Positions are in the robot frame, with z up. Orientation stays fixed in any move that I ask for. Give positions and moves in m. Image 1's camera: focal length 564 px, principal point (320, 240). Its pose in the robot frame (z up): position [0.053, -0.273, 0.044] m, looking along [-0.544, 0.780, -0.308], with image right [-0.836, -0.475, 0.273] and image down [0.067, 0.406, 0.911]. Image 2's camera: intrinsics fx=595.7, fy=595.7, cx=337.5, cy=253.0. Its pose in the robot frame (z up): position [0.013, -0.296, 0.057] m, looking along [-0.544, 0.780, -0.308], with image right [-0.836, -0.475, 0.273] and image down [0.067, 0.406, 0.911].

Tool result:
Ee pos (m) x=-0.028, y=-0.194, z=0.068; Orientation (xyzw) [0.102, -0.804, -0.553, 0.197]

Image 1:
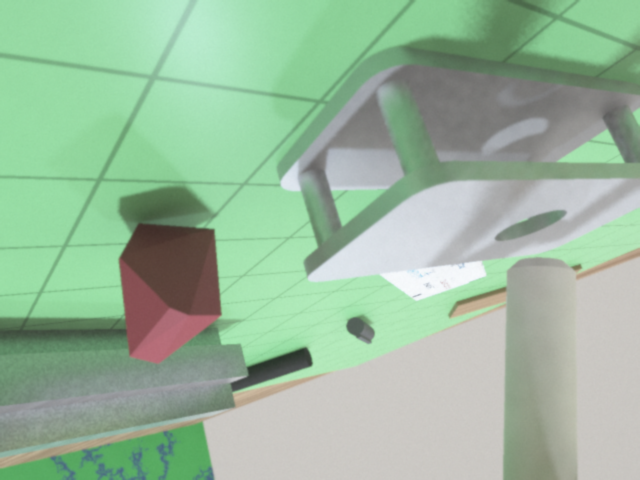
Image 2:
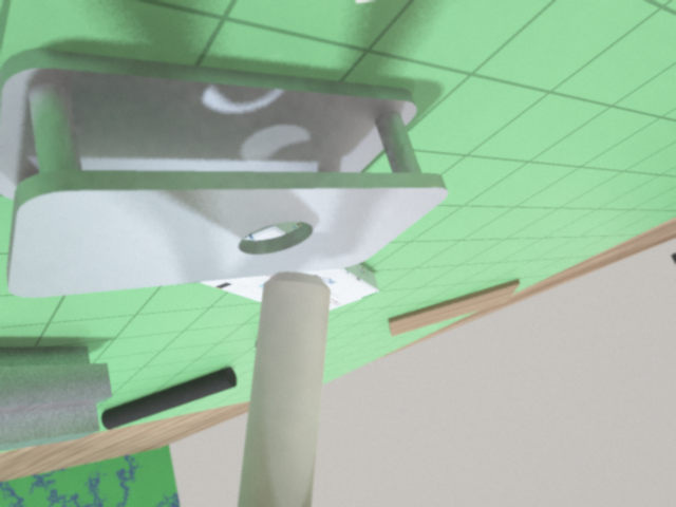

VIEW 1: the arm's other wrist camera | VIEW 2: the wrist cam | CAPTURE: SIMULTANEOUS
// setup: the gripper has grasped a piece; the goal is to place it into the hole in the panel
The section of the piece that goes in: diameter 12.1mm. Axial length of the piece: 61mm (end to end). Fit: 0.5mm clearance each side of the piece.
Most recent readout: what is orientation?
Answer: [0.102, -0.804, -0.553, 0.197]
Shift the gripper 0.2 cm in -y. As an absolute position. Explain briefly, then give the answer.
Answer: Now at x=-0.028, y=-0.194, z=0.068
Move by x=0.000, y=-0.002, z=0.000
x: -0.028 + 0.000 = -0.028
y: -0.194 - 0.002 = -0.196
z: 0.068 + 0.000 = 0.068
Answer: x=-0.028, y=-0.196, z=0.068
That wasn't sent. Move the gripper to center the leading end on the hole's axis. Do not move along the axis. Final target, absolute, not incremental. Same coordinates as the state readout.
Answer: x=-0.023, y=-0.198, z=0.068
